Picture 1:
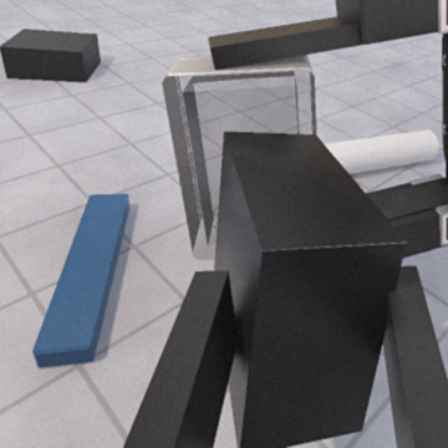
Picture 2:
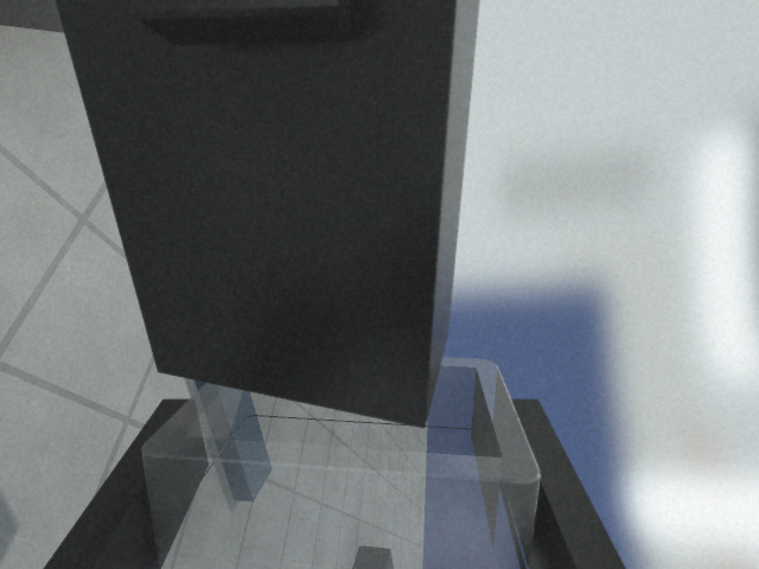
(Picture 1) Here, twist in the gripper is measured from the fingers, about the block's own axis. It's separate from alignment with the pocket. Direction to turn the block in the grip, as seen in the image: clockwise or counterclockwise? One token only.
counterclockwise

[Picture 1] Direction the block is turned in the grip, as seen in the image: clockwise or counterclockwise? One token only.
clockwise

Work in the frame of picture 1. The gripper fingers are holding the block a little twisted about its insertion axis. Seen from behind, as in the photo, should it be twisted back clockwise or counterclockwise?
Counterclockwise

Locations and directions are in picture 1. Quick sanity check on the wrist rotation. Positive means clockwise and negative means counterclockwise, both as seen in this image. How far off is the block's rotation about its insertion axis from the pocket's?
11°

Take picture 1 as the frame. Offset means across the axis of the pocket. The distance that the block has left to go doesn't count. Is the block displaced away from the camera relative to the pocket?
Yes

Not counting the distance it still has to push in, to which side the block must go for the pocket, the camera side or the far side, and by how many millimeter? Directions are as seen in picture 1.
To the camera side, 6.9 mm.

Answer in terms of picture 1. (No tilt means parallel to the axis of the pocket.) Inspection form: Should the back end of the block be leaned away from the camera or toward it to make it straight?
The back end should be leaned 2° away from the camera.

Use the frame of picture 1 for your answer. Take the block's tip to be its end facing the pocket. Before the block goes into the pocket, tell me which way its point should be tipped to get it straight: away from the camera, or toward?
Toward

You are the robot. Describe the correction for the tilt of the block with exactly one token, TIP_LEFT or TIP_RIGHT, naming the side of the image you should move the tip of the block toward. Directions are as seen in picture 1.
TIP_RIGHT

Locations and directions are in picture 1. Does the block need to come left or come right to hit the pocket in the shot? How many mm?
Left, 5.6 mm

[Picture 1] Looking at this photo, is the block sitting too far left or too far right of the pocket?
It's sitting too far right.

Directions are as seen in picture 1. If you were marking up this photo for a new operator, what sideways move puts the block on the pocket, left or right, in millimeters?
Left, 5.6 mm
